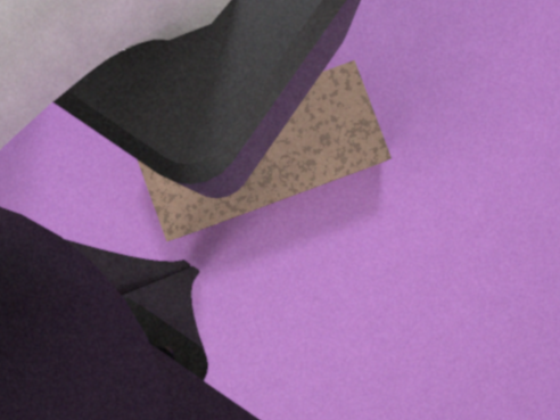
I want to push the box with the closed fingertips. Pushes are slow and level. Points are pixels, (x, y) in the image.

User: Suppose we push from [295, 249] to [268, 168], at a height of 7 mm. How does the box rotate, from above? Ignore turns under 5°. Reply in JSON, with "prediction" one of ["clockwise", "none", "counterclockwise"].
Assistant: {"prediction": "none"}
